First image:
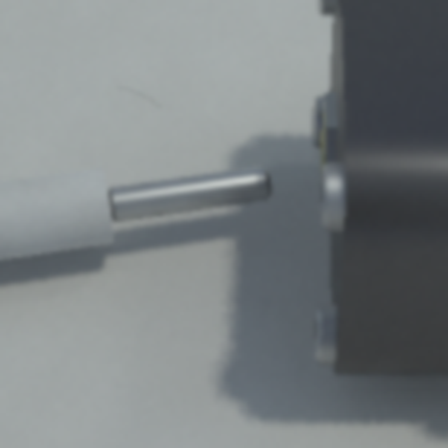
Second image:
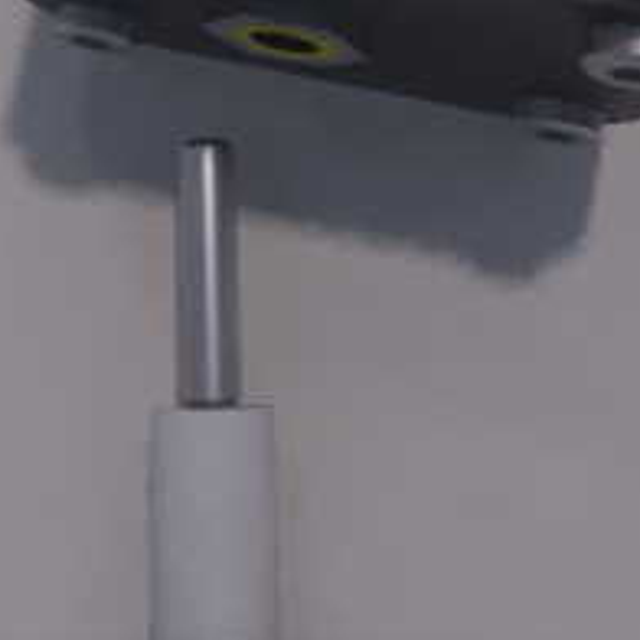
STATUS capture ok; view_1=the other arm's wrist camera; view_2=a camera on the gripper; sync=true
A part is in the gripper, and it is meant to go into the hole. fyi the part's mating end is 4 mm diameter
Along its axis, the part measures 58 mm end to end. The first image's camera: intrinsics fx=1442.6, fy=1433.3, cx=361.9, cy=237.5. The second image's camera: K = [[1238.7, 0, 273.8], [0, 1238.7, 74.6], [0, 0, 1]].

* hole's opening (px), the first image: (323, 143)
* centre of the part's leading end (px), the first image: (269, 182)
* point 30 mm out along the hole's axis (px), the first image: (34, 138)
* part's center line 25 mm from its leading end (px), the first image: (42, 215)
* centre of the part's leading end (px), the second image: (206, 141)
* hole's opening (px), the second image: (284, 42)
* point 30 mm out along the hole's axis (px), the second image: (182, 535)
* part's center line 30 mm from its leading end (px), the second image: (216, 599)
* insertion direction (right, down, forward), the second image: [0.20, -0.96, 0.21]
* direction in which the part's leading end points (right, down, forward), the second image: [-0.03, -0.98, 0.21]
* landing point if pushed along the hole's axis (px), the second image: (223, 63)
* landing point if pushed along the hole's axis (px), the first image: (319, 183)

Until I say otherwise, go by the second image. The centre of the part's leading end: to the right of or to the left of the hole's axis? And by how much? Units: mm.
left, 4 mm

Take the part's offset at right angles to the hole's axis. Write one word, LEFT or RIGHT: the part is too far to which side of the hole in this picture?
LEFT

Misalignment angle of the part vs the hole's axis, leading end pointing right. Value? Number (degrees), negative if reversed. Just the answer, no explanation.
-13.3

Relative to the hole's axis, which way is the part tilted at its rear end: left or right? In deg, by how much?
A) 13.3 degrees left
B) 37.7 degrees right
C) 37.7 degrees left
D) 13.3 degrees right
D

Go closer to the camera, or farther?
Closer.

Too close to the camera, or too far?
Too far.

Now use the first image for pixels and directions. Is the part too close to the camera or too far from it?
Too far

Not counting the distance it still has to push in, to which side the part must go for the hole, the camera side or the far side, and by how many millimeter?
To the camera side, 10 mm.
